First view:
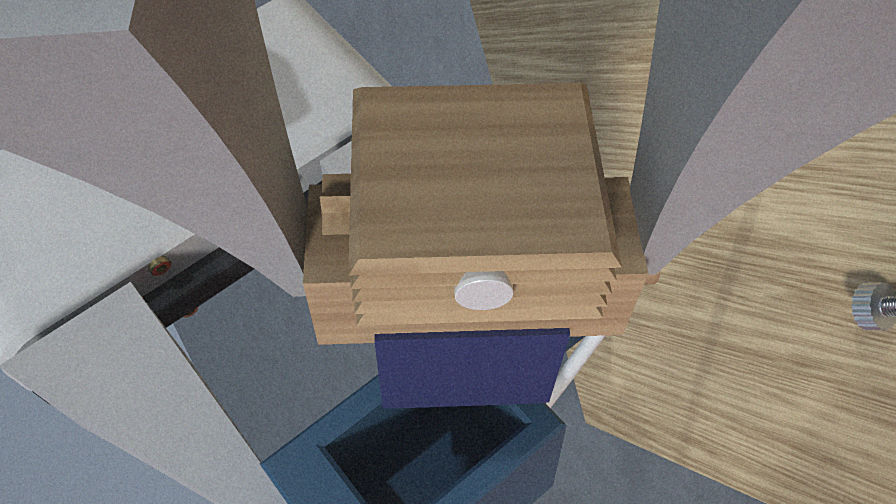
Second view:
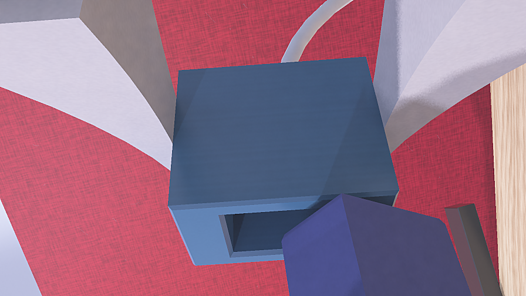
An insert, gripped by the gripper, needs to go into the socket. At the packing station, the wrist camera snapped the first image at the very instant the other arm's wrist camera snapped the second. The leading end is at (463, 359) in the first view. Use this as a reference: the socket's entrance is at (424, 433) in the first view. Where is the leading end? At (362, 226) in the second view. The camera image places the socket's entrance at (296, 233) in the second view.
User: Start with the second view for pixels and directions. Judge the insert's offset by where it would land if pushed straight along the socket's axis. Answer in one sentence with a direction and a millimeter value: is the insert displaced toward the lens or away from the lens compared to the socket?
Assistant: It is displaced 4.1 mm toward the lens.
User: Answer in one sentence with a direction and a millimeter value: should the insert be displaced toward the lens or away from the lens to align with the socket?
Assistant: It should be displaced 4.1 mm away from the lens.
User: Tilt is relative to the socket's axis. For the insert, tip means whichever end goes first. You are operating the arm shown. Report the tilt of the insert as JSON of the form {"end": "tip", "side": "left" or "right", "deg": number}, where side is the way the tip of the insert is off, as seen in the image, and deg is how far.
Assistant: {"end": "tip", "side": "left", "deg": 4}
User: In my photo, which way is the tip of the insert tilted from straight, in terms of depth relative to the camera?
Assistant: Toward the camera
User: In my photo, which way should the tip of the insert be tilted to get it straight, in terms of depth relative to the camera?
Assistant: Away from the camera
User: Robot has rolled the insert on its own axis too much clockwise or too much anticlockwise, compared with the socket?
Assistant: clockwise
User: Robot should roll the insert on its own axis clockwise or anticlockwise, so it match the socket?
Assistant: anticlockwise
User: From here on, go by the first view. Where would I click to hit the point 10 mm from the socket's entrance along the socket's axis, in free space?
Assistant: (420, 413)
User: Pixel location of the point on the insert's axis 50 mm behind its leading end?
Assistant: (475, 200)
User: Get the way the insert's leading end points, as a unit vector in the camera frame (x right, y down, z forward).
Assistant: [-0.02, 0.55, 0.83]
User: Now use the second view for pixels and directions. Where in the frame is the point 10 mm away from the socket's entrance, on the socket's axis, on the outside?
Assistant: (300, 275)
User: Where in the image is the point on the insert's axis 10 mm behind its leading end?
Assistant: (374, 270)
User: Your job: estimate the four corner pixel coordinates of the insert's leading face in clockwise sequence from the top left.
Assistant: (284, 234), (341, 193), (439, 218), (379, 252)
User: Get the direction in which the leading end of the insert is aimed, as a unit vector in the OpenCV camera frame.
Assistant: [-0.12, -0.81, 0.57]
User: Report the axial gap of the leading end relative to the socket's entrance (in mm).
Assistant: 2.2 mm
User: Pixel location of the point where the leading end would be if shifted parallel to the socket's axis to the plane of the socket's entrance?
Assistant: (361, 217)
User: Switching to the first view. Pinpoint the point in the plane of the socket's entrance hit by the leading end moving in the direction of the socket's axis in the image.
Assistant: (463, 364)
